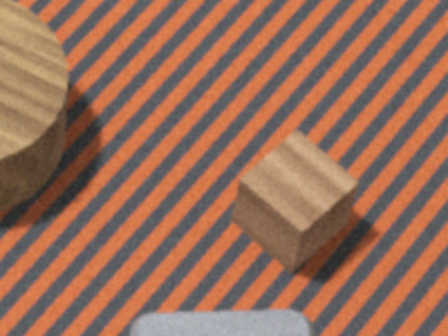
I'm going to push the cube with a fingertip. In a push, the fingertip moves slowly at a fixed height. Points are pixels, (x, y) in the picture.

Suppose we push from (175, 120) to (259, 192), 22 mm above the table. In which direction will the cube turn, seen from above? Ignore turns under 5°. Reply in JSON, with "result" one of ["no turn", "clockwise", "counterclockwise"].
{"result": "counterclockwise"}
